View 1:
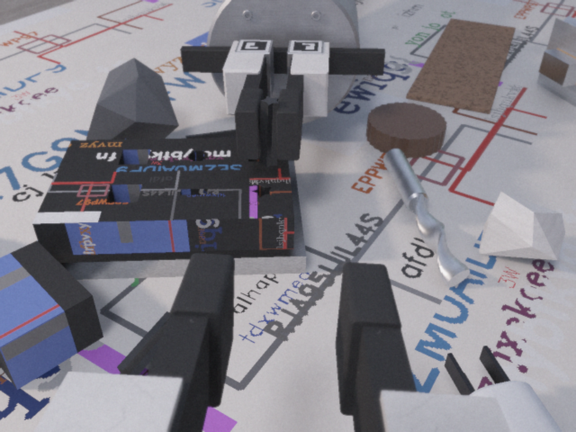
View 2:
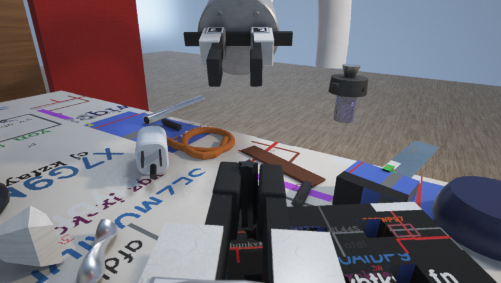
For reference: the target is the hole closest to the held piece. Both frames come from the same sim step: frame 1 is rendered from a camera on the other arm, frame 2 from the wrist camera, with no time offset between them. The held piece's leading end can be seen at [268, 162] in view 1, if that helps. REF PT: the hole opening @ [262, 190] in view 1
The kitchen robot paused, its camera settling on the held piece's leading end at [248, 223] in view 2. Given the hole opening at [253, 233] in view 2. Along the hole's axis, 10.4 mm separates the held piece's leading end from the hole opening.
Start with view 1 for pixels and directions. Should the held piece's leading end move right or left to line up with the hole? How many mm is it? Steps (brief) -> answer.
Tip at [268, 162], hole at [262, 190]
Gap along the axis ≈ 10.4 mm
Pushed straight in, it lands at [269, 182]
Its miss has a component of 6.3 px right
Scale that way ≈ 2.29 px/mm
Offset = 6.3 / 2.29 = 2.8 mm
So: left, 2.8 mm

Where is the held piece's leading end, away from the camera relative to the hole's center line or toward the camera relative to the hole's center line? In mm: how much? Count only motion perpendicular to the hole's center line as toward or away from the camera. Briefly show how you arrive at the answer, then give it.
View 1: tip at [268, 162], hole at [262, 190]
View 2: tip at [248, 223], hole at [253, 233]
Let g be the gap along the axis, d the offset away from view 1's camera, and s the offset to the right in view 1
s ≈ 2.7 mm
In view 1 it looks 11.9 mm out along the axis: 0.82 g + 0.57 d = 11.9
In view 2 it looks 3.9 mm out along the axis: 0.76 g - 0.65 d - 0.07 s = 3.9
Solving: g = 10.4 mm, d = 5.9 mm
So: away, 5.9 mm
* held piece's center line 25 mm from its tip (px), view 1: [270, 110]
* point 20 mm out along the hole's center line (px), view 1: [262, 150]
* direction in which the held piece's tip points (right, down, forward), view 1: [-0.05, 0.79, 0.61]
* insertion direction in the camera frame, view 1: [-0.01, 0.79, 0.61]
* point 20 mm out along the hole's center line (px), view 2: [254, 197]
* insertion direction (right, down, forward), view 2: [-0.02, 0.92, 0.40]
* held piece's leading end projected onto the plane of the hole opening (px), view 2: [248, 242]

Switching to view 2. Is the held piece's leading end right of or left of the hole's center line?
left

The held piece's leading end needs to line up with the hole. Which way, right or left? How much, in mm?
right, 2.2 mm

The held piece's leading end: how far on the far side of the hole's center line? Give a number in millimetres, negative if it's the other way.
-6.1

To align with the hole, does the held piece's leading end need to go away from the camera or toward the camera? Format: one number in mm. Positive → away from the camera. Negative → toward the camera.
6.1
